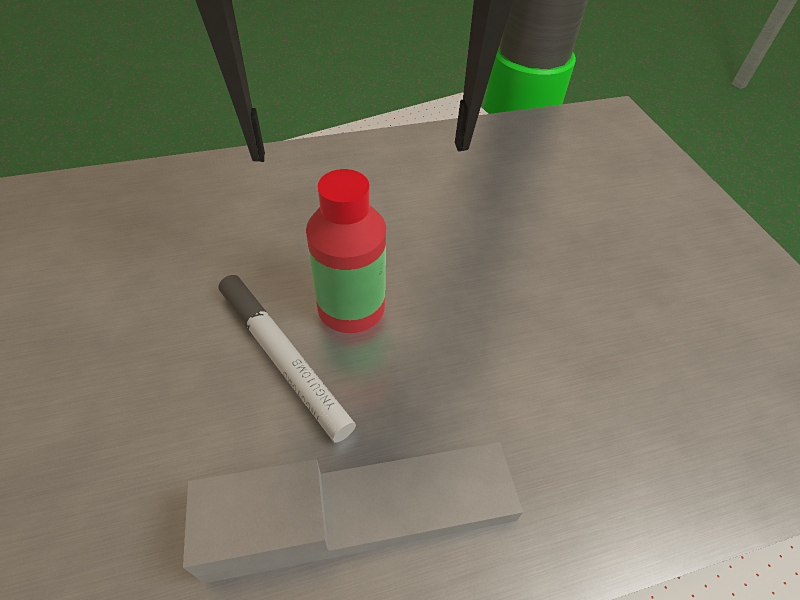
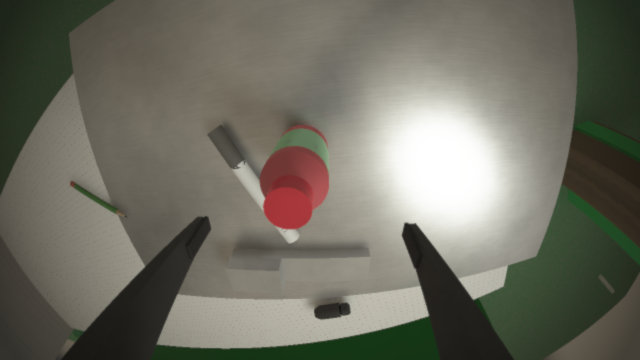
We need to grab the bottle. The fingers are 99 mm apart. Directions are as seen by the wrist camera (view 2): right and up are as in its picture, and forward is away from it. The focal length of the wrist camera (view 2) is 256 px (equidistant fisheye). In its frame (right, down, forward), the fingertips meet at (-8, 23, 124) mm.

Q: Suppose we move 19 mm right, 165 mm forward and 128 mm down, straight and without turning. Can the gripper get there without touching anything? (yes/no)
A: yes

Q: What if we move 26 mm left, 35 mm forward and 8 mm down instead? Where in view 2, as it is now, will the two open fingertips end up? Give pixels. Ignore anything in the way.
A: (197, 223) and (344, 231)

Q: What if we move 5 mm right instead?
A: (218, 222) and (411, 228)

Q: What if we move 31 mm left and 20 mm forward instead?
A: (179, 215) and (338, 223)

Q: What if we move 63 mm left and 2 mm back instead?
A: (122, 216) and (276, 230)

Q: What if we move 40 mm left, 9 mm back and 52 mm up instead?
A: (142, 125) and (323, 118)

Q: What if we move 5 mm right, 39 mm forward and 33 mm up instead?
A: (240, 163) and (392, 167)

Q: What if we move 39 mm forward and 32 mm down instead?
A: (236, 259) and (382, 264)

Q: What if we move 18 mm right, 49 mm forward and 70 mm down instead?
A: (267, 303) and (399, 304)
